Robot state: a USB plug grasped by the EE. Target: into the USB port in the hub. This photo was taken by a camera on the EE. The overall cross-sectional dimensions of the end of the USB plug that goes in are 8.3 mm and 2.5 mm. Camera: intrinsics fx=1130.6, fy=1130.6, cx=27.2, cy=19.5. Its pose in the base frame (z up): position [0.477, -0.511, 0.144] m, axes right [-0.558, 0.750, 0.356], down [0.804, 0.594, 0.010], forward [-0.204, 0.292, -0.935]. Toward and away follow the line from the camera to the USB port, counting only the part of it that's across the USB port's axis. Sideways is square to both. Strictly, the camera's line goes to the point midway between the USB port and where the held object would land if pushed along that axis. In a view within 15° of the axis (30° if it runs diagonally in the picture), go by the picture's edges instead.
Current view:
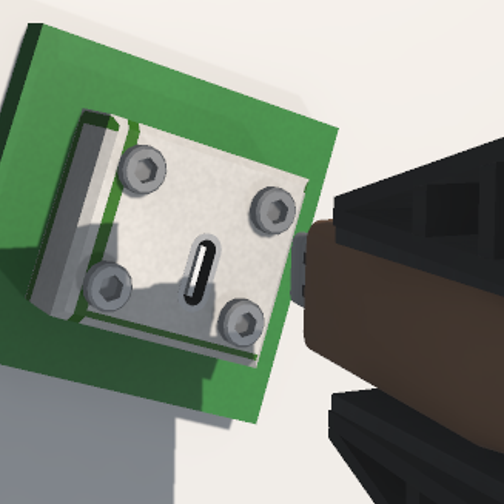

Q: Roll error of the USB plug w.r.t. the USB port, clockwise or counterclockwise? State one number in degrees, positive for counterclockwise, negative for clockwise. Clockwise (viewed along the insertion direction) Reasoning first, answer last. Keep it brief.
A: Across its tip, its midline runs from (298, 303) to (300, 231)
Matched to the USB port, that would run from (288, 302) to (309, 232)
So it's rolled about 17° counterclockwise
So: 17
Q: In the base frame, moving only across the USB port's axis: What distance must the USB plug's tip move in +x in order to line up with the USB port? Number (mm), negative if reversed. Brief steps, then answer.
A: Move down in the image ≈ 5.1 mm, along [0.97, 0.23, 0.00]
Move away from the camera ≈ 0.2 mm, along [-0.23, 0.97, 0.00]
x: 5.1 × 0.97 + 0.2 × -0.23 = 4.9 mm
So: 4.9
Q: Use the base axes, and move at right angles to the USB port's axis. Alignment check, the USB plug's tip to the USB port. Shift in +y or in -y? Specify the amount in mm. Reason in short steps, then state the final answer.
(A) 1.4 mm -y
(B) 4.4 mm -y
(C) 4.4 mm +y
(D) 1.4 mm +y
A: Move down in the image ≈ 5.1 mm, along [0.97, 0.23, 0.00]
Move away from the camera ≈ 0.2 mm, along [-0.23, 0.97, 0.00]
y: 5.1 × 0.23 + 0.2 × 0.97 = 1.4 mm
So: D
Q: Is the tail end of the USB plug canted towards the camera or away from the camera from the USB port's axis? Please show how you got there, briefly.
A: If it were straight, the USB plug would be seen about 36° from end-on
It's seen about 34° from end-on
Its tail end leans 36 - 34 = 2° towards the camera, so its tip points away from the camera
So: Towards
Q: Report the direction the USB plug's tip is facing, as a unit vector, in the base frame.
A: [-0.05, 0.03, -1.00]
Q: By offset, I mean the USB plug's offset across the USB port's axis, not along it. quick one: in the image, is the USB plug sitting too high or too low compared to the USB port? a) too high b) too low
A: a
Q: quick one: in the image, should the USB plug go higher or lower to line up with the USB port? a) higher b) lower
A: b
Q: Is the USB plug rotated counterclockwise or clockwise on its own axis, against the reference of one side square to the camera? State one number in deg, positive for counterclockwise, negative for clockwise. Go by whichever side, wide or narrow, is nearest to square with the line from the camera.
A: 24
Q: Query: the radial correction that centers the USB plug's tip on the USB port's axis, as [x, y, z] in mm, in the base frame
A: [4.9, 1.4, 0.0]
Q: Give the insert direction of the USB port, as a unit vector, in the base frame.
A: [0.00, 0.00, -1.00]
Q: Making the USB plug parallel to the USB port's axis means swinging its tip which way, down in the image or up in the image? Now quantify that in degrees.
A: Down, 2 deg
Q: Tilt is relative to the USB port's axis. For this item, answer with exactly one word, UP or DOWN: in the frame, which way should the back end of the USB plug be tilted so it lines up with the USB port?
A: UP
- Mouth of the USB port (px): (199, 272)
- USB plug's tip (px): (299, 267)
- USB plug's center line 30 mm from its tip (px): (479, 348)
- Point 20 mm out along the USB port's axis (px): (287, 311)
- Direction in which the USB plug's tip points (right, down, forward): [-0.30, -0.03, 0.95]
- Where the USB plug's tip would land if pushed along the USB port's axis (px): (212, 235)
